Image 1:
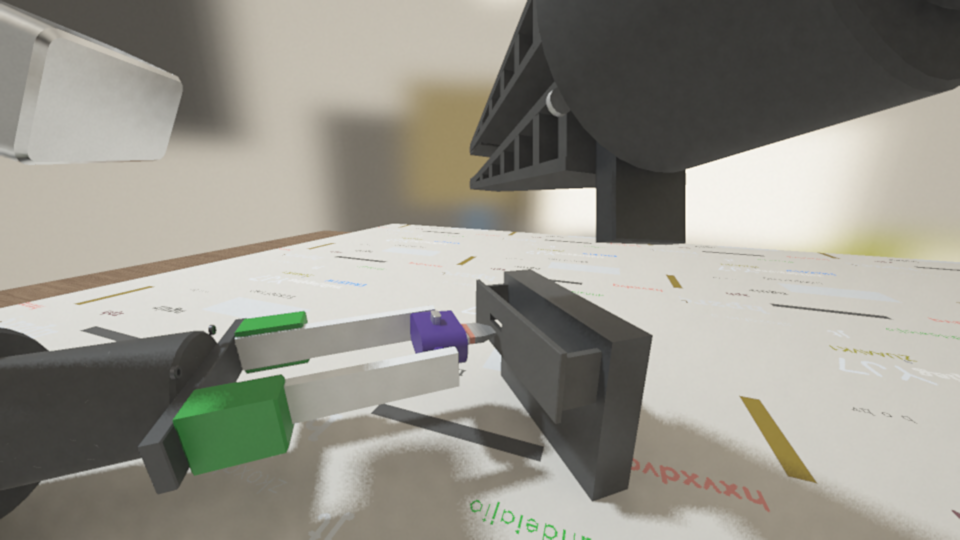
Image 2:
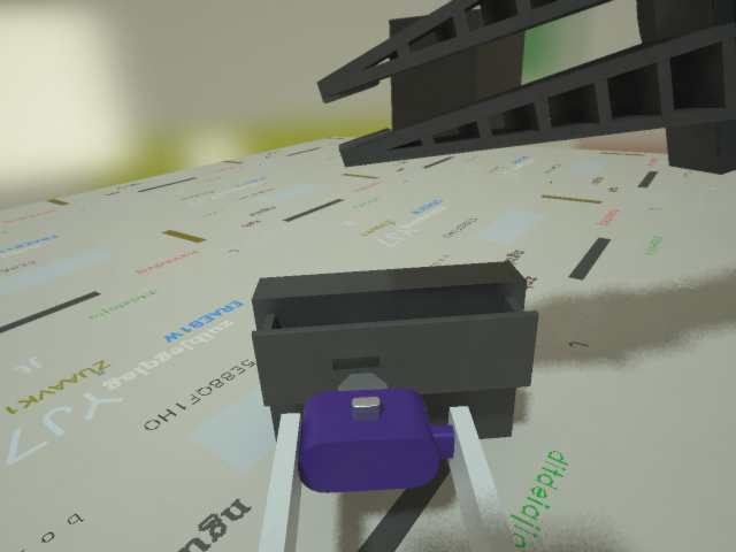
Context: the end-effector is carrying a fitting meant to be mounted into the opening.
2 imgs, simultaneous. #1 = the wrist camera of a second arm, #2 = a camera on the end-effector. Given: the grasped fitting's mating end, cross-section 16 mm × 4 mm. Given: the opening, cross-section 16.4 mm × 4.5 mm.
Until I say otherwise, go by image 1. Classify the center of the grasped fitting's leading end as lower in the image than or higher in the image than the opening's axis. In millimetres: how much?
4.4 mm lower
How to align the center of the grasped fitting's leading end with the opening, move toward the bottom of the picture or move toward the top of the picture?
Up
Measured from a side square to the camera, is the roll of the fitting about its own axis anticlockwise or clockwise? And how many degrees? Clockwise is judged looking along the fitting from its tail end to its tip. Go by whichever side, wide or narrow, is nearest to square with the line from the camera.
29° clockwise
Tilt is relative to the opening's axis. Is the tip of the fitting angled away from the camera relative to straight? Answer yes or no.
yes
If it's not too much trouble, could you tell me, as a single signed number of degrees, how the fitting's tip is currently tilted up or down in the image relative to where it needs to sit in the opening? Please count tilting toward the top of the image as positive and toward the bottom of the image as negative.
-2°
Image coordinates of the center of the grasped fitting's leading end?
[493, 330]
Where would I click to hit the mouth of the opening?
[495, 322]
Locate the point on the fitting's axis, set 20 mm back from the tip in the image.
[457, 334]
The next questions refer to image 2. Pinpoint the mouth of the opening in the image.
[356, 363]
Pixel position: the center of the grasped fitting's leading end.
[361, 375]
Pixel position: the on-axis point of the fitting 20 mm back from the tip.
[364, 412]
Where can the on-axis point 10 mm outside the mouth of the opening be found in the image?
[357, 380]
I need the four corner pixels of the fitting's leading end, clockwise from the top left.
[350, 374], [372, 372], [372, 377], [350, 378]
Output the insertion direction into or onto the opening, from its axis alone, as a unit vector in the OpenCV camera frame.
[-0.05, -0.41, 0.91]
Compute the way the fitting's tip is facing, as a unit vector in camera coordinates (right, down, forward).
[-0.06, -0.37, 0.93]
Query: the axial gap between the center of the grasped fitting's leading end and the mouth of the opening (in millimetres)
1.9
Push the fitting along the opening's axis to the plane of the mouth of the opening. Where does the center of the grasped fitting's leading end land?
[361, 372]
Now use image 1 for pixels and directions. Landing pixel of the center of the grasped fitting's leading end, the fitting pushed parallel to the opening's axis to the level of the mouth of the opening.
[496, 330]
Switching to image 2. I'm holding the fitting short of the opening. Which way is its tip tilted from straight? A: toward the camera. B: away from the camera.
B
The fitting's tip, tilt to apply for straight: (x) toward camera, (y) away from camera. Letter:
x
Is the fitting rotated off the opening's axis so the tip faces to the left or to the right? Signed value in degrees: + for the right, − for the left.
-1
